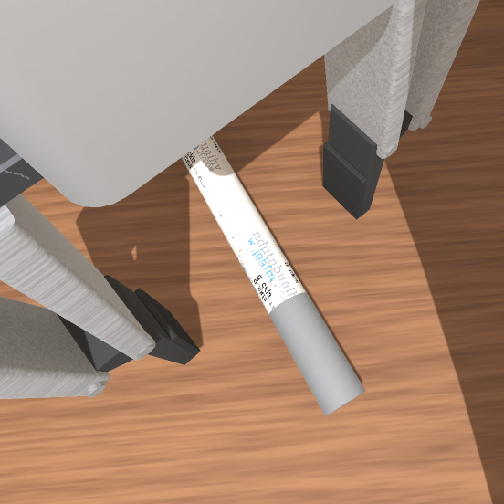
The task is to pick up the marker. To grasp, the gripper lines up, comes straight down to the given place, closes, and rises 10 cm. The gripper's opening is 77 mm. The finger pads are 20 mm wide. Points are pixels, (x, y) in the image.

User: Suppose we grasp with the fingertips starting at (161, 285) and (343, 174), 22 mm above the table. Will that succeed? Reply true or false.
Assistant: false
